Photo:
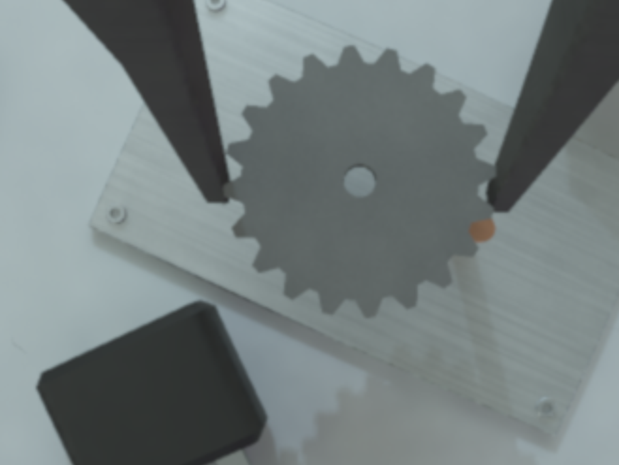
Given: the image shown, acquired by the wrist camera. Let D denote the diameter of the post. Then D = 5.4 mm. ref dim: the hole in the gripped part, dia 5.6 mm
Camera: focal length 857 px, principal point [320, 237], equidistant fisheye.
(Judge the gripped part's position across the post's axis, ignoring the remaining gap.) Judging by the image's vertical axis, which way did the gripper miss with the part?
Up

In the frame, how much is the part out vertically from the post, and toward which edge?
8 mm, toward the top edge

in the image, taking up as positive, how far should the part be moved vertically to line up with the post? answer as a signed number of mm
-8 mm

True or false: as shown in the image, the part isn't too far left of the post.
False
